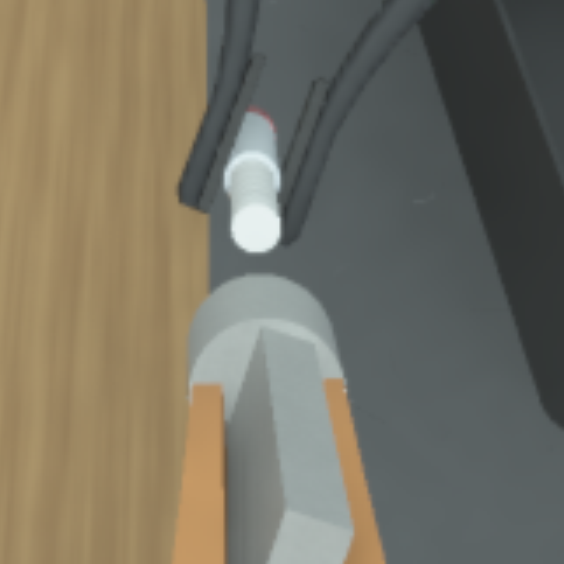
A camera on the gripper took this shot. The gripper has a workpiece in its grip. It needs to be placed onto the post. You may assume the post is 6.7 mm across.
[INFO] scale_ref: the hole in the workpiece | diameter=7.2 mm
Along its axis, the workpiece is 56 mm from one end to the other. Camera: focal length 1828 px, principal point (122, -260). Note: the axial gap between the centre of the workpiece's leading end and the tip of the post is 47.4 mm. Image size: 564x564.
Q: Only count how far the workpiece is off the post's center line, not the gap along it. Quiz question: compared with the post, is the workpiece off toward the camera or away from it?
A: Toward it
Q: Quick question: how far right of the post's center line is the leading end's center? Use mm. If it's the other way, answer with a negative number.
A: -1
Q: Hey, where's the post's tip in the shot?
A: (256, 228)
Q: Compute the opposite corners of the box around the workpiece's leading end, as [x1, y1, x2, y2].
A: [187, 273, 334, 418]
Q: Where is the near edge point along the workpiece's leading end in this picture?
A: (255, 273)
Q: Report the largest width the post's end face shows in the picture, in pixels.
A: 49
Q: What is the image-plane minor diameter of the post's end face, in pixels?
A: 48
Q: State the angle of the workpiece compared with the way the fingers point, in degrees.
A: 16.0
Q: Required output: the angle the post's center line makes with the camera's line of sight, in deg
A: 17.0
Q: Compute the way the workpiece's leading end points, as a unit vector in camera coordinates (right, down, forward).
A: [0.03, -0.03, 1.00]
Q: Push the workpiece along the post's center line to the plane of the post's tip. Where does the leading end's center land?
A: (251, 219)
